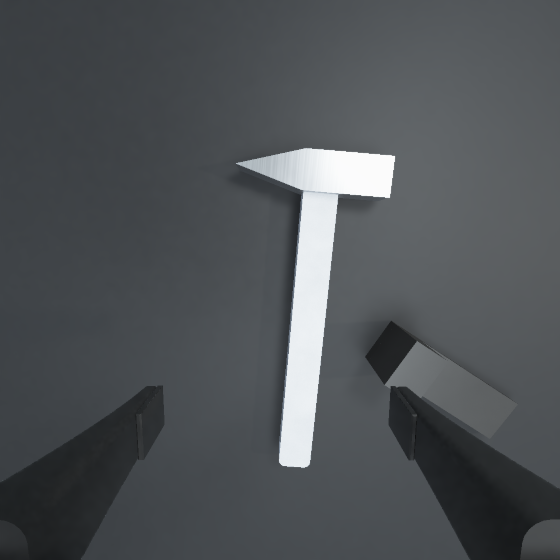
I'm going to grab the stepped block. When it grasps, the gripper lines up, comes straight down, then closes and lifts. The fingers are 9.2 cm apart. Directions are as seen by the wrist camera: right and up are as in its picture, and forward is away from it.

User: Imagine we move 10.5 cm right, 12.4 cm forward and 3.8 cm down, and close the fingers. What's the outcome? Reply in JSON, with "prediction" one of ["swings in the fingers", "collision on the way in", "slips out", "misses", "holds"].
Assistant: {"prediction": "slips out"}

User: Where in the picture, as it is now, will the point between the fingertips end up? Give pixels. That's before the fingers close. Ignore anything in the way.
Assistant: (412, 392)

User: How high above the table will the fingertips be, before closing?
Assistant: 3.4 cm

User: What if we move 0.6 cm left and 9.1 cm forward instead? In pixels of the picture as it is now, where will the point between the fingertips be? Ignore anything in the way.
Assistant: (269, 354)

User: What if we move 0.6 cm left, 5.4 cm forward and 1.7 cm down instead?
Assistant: (266, 398)

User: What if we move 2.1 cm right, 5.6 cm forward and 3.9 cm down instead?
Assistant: (314, 435)

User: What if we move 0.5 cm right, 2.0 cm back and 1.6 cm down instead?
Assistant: (289, 472)

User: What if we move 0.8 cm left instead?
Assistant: (257, 404)

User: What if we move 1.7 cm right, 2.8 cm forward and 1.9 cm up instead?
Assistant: (311, 345)

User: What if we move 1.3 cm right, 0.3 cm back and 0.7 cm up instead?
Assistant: (308, 389)

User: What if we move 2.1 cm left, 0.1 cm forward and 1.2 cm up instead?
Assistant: (225, 373)
